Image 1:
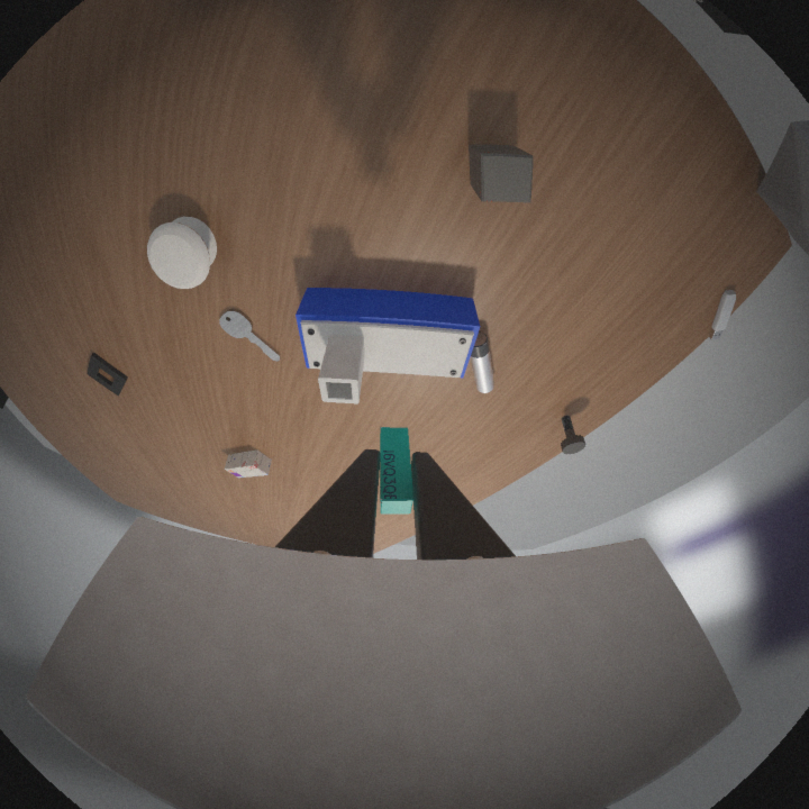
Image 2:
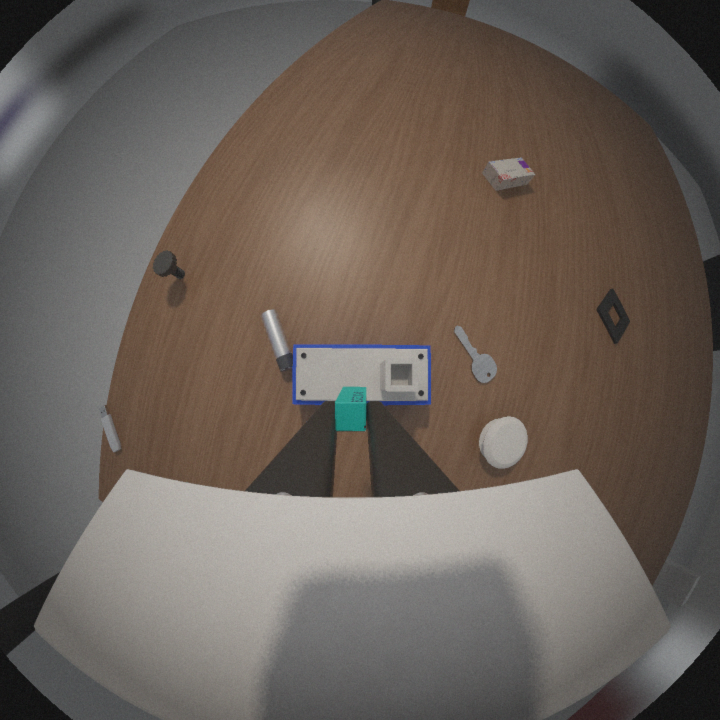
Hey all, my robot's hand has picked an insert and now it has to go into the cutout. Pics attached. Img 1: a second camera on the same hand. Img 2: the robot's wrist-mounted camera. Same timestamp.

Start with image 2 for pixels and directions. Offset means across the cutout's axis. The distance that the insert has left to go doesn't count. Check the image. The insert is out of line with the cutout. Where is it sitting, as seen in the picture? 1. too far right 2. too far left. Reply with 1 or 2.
2
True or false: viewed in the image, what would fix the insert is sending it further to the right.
True
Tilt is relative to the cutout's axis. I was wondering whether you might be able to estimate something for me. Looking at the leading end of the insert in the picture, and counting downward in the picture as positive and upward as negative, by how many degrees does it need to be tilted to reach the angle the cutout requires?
+9°
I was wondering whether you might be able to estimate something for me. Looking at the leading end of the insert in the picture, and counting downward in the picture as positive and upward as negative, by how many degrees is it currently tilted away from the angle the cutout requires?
-9°
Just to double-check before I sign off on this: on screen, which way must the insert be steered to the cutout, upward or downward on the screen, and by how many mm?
Upward, 12.3 mm
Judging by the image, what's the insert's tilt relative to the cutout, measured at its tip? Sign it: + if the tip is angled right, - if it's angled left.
3°
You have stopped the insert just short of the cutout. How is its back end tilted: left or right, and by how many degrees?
Left, 3°
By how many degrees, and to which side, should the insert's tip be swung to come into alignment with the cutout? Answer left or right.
3 degrees, left
